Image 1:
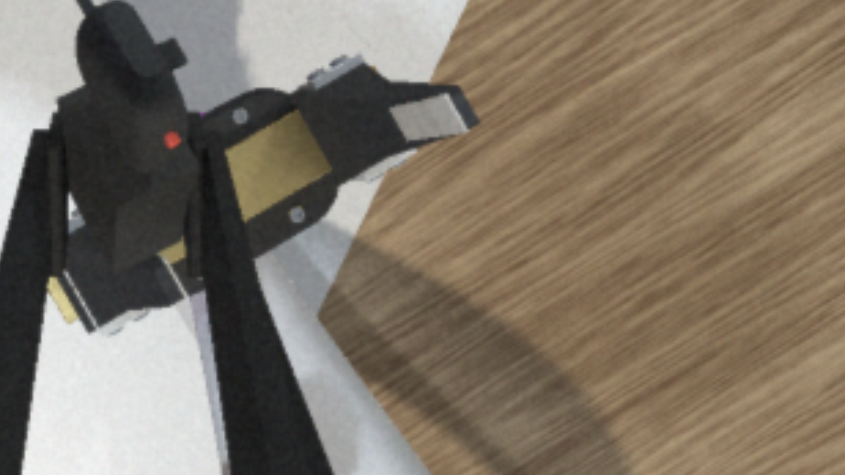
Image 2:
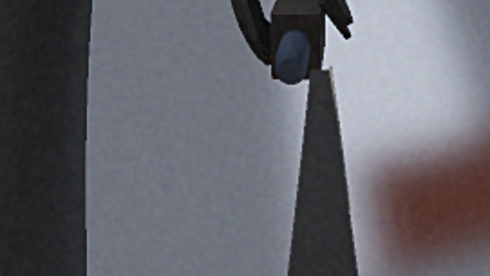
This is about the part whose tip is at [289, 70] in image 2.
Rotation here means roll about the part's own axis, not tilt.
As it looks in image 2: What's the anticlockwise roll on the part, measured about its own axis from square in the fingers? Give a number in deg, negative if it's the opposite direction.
-27.9
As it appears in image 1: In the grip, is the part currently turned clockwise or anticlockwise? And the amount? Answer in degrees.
Anticlockwise, 27.9°
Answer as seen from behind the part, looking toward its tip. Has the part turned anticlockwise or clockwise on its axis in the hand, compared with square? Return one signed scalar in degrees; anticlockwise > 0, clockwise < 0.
+27.9
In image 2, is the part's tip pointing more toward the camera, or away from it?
Toward
